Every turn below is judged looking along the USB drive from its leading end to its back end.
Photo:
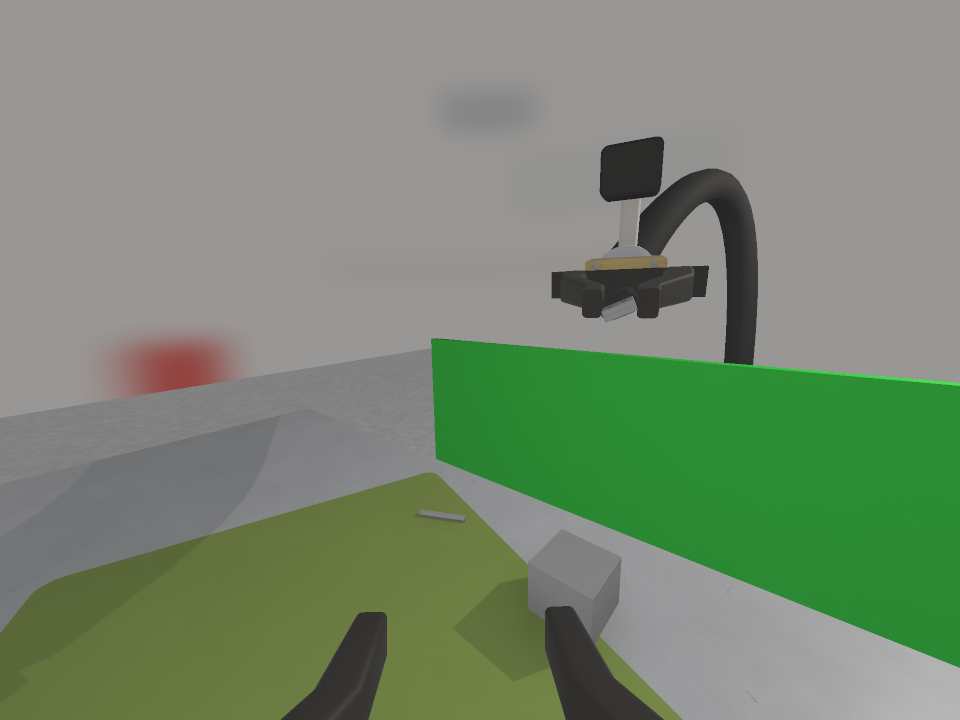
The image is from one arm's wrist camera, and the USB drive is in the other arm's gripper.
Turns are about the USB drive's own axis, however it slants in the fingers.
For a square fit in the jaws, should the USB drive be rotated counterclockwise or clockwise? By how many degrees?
Clockwise, 24°
